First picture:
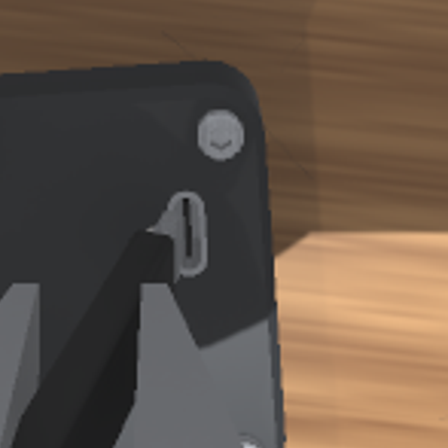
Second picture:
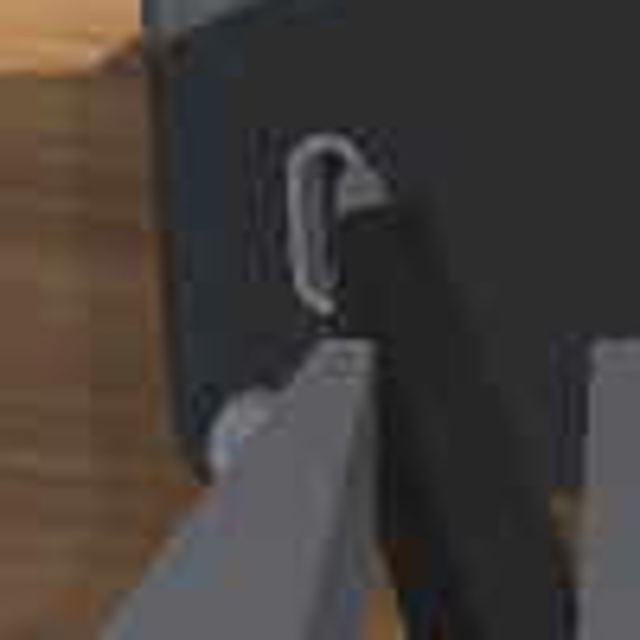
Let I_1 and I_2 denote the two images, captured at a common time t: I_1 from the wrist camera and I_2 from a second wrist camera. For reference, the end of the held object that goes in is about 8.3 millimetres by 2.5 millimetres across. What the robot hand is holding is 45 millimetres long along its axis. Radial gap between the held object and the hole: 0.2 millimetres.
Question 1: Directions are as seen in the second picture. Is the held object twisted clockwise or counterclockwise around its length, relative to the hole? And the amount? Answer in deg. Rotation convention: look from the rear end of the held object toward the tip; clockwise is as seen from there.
Clockwise, 4°
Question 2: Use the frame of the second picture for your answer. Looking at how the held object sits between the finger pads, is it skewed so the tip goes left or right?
Left
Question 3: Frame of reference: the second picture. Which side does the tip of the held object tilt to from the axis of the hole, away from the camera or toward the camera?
Away
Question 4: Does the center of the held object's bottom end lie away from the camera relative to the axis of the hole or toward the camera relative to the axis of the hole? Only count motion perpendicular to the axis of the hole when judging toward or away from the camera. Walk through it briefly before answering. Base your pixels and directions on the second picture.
The second picture: tip at (357, 236), hole at (328, 223)
The first picture: tip at (172, 243), hole at (187, 233)
Let g be the gap along the axis, d the offset away from the second picture's camera, and s the offset to the right in the second picture
s ≈ 1.8 mm
In the second picture it looks 0.2 mm out along the axis: 0.47 g + 0.88 d - 0.01 s = 0.2
In the first picture it looks 1.0 mm out along the axis: 0.46 g - 0.86 d - 0.24 s = 1.0
Solving: g = 1.8 mm, d = -0.7 mm
=> Toward
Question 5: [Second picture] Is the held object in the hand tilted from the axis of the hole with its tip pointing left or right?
Left
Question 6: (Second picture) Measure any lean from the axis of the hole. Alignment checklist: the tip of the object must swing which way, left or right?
right
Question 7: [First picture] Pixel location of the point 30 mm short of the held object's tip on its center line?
(82, 408)
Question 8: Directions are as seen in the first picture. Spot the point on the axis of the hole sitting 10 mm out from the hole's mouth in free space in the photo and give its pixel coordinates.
(189, 278)
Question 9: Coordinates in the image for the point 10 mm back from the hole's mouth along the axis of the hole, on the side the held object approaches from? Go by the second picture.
(303, 318)
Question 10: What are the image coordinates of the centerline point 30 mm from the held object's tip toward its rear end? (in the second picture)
(468, 549)
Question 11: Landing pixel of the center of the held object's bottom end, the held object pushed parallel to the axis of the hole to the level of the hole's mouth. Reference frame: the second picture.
(361, 219)
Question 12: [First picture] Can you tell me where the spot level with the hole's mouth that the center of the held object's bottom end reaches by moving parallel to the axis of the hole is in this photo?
(172, 235)
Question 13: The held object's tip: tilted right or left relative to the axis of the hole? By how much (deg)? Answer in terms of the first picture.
Right, 16°
